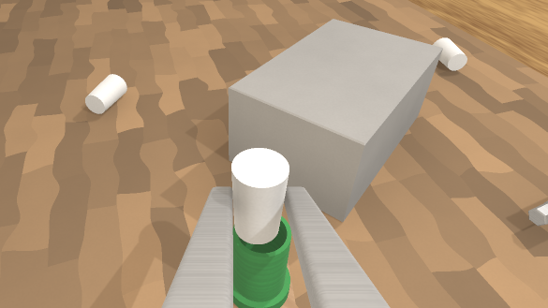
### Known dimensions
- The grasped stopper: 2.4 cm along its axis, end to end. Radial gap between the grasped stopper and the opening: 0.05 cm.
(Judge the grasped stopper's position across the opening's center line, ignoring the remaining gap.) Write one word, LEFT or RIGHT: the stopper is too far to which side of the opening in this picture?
LEFT
